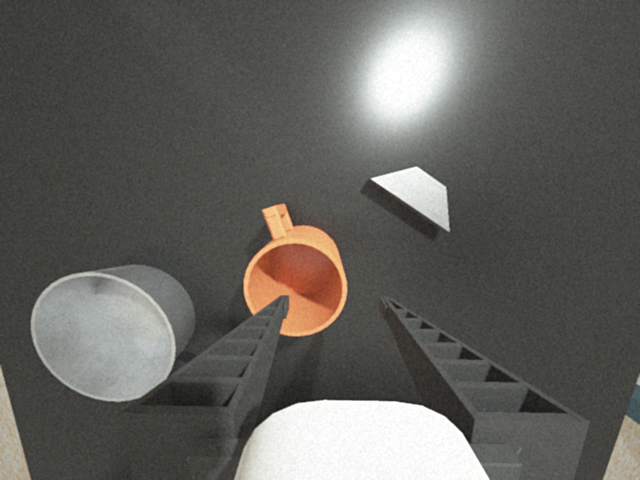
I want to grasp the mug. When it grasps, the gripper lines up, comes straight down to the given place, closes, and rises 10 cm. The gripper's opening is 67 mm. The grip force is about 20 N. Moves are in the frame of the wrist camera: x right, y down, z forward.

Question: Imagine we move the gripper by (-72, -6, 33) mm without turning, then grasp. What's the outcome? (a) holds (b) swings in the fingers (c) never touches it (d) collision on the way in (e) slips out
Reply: a

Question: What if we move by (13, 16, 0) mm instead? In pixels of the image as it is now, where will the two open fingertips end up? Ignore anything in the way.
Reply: (306, 322) and (396, 324)

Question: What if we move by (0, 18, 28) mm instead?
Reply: (293, 313) and (370, 314)
